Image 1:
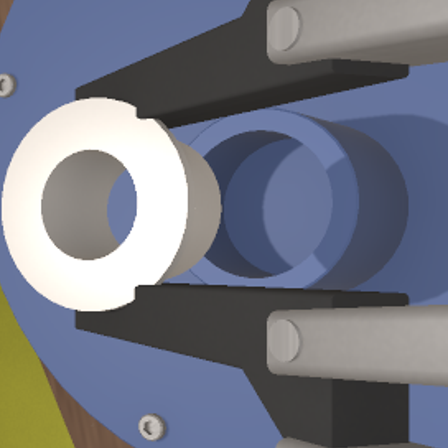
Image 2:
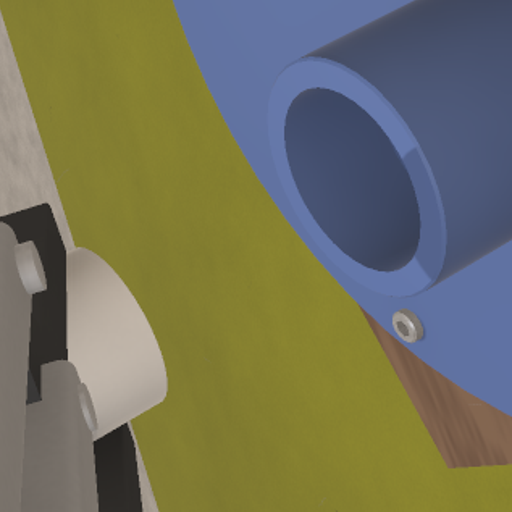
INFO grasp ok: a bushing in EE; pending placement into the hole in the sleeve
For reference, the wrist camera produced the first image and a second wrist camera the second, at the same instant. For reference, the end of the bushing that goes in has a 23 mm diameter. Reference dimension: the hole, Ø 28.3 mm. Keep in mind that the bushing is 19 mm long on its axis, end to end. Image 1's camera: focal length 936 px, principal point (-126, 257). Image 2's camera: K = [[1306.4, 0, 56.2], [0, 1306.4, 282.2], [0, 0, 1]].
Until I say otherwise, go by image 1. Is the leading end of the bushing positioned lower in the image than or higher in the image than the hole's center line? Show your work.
Leading end at (151, 208), hole at (254, 204)
Gap along the axis ≈ 40.0 mm
Pushed straight in, it lands at (254, 215)
Its miss has a component of 11.4 px toward the bottom of the picture
Scale that way ≈ 5.26 px/mm
Offset = 11.4 / 5.26 = 2.2 mm
Answer: Lower

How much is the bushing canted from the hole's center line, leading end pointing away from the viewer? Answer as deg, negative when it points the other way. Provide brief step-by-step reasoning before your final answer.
If it were straight, the bushing would be seen about 28° from end-on
It's seen about 28° from end-on
Its rear end leans 28 - 28 = 0°
Answer: 0

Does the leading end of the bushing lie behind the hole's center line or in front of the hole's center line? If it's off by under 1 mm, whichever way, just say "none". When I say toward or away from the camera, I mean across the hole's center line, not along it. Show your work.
Image 1: leading end at (151, 208), hole at (254, 204)
Image 2: leading end at (115, 326), hole at (348, 181)
Let g be the gap along the axis, d the offset away from image 1's camera, and s the offset downward in image 1
s ≈ 2.2 mm
In image 1 it looks 15.2 mm out along the axis: 0.39 g + 0.92 d - 0.01 s = 15.2
In image 2 it looks 34.9 mm out along the axis: 0.86 g + 0.43 d + 0.28 s = 34.9
Solving: g = 40.1 mm, d = -0.4 mm
Answer: none
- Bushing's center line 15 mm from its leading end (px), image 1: (102, 205)
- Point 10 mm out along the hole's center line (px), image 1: (232, 202)
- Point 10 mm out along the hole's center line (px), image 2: (292, 212)
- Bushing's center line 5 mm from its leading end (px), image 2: (84, 343)
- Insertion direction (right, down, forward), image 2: [0.84, -0.45, 0.30]
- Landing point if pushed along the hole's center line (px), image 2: (352, 195)
